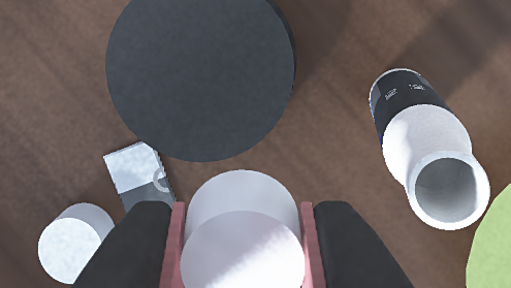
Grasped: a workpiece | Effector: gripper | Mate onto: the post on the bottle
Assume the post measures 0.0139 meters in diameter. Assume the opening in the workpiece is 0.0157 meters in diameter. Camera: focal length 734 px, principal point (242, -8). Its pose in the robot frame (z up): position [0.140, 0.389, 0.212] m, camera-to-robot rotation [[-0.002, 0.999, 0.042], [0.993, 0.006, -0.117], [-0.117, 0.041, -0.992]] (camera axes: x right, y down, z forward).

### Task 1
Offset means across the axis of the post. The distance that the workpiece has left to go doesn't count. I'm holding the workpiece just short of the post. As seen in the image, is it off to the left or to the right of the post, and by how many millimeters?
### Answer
To the left, 35.2 mm
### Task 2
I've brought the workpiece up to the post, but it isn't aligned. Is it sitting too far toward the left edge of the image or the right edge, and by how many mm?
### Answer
The left edge, 35.2 mm
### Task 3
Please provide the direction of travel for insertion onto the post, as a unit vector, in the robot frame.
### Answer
[0.00, 0.00, -1.00]
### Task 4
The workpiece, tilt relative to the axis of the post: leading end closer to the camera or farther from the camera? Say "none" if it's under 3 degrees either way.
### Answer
Closer
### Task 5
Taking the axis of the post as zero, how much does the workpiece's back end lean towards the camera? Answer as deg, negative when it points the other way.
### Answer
-12
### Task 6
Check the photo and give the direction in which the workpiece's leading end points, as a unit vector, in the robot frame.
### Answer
[-0.19, -0.12, -0.97]
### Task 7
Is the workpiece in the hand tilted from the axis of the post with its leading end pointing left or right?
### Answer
Left
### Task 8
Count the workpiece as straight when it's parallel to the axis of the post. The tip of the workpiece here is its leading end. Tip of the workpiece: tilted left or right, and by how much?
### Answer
Left by 6°
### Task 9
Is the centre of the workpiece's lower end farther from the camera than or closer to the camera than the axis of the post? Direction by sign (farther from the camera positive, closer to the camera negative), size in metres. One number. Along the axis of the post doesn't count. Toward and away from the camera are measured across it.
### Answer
0.0022
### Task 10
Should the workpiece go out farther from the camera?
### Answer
No
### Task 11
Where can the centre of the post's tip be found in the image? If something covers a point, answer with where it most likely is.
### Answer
(448, 190)
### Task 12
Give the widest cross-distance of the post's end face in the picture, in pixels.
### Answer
83 px
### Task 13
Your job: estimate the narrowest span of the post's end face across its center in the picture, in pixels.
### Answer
79 px
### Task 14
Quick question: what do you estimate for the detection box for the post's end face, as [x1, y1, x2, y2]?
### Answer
[407, 150, 490, 230]
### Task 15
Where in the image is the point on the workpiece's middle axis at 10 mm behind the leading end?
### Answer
(242, 254)
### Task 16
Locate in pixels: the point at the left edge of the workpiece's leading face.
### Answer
(187, 225)
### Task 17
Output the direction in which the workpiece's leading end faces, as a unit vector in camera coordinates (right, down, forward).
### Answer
[0.00, -0.23, 0.97]
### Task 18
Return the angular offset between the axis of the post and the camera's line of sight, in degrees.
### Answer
19 degrees
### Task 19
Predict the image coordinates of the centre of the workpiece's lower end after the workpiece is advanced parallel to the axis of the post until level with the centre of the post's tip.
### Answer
(246, 210)
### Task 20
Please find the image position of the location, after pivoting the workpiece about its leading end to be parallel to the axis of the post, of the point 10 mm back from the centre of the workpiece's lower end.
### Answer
(235, 242)
